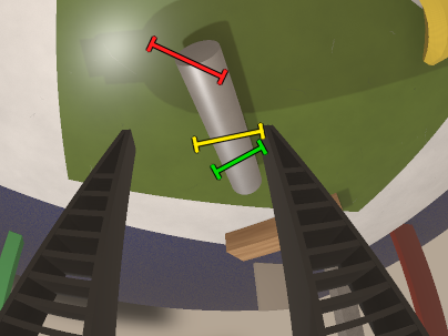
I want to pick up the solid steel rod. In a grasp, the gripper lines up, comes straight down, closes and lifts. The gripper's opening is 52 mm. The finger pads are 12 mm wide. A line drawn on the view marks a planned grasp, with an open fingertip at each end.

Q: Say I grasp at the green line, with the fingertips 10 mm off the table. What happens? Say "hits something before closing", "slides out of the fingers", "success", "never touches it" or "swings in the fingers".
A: swings in the fingers
